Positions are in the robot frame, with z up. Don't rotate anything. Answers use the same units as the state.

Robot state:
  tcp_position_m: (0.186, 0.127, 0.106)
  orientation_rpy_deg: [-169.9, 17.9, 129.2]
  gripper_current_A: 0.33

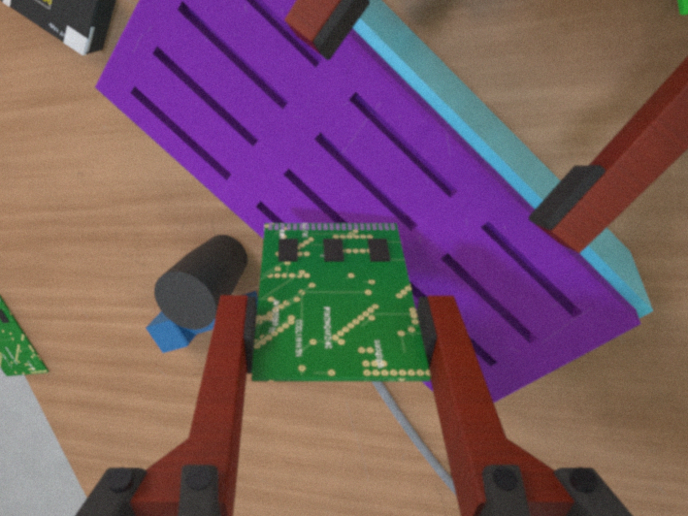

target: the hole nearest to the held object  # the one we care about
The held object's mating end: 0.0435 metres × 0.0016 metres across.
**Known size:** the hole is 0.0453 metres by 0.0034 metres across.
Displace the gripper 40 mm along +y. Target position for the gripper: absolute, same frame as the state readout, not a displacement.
(0.186, 0.167, 0.106)

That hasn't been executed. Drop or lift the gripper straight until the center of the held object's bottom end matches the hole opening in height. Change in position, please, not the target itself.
(0.000, 0.000, -0.013)
